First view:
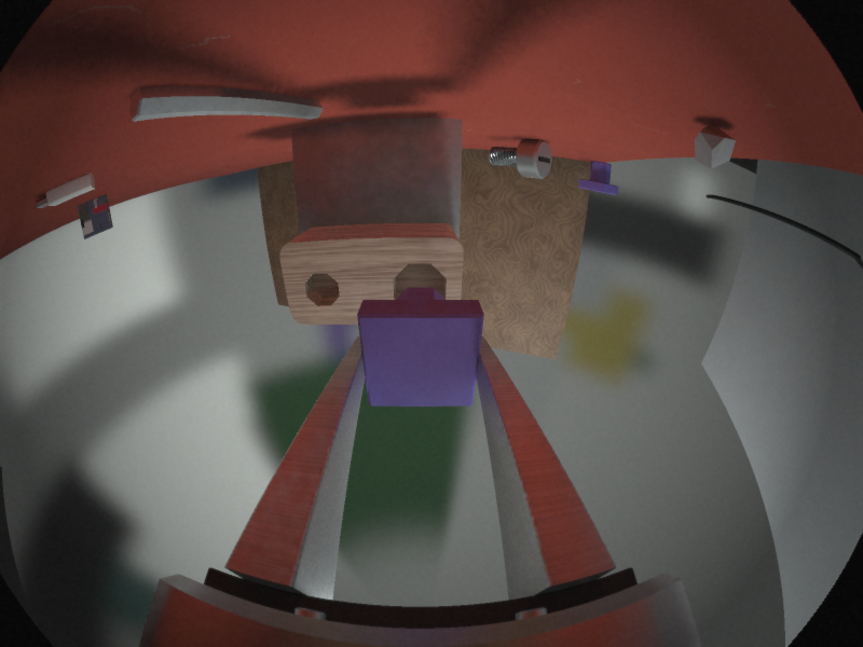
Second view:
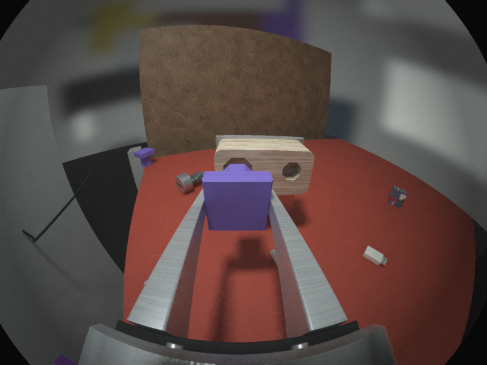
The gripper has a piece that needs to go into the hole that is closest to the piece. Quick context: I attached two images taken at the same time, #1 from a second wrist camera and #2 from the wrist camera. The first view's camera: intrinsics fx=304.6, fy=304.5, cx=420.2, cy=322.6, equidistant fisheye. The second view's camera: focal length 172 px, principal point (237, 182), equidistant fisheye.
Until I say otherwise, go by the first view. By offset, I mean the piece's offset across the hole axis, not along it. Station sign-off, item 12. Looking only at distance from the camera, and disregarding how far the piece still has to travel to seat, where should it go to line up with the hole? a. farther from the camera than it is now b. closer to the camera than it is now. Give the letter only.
b
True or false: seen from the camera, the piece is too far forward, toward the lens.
False
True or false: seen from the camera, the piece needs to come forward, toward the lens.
True
